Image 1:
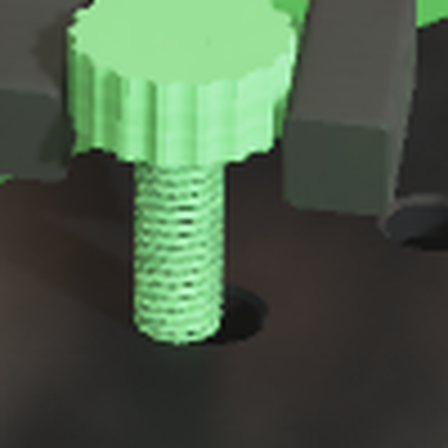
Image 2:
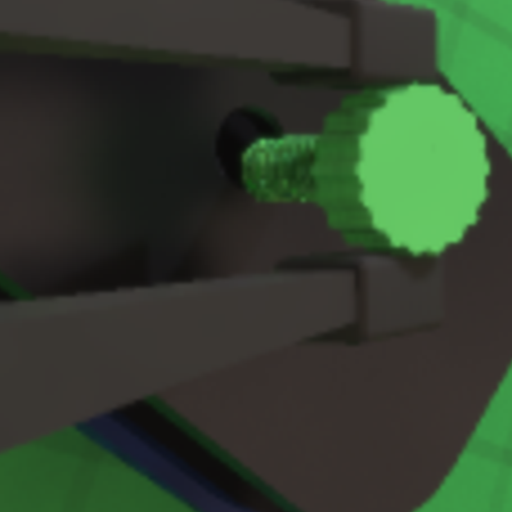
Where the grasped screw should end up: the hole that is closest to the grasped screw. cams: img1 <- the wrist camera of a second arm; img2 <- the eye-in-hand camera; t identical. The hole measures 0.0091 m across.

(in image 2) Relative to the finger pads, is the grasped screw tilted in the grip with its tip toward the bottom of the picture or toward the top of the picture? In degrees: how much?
0 degrees

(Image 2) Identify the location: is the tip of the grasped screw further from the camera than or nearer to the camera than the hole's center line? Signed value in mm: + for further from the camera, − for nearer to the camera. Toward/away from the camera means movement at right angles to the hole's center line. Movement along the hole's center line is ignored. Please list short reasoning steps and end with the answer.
Image 2: tip at (267, 170), hole at (251, 147)
Image 1: tip at (176, 320), hole at (211, 313)
Let g be the gap along the axis, d the offset away from image 2's camera, and s the offset downward in image 2
s ≈ 2.8 mm
In image 2 it looks 1.8 mm out along the axis: 0.58 g + 0.81 d - 0.01 s = 1.8
In image 1 it looks -0.8 mm out along the axis: 0.85 g - 0.53 d + 0.07 s = -0.8
Solving: g = 0.2 mm, d = 2.1 mm
So: 2.1
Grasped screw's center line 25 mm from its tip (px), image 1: (181, 70)
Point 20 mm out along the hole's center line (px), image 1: (218, 116)
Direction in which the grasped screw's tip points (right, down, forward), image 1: [-0.01, 0.82, 0.57]
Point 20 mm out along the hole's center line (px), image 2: (359, 144)
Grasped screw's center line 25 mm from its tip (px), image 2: (404, 169)
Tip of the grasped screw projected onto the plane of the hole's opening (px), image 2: (266, 170)
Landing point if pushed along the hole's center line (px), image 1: (176, 322)
